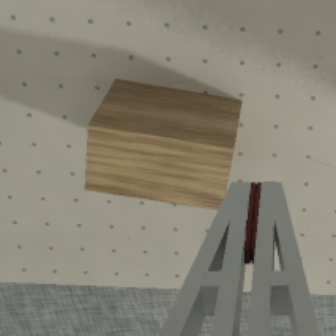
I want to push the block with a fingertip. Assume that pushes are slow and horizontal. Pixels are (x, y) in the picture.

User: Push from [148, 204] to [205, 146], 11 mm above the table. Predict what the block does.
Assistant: It slides, and turns counterclockwise by about 25° (seen from above).
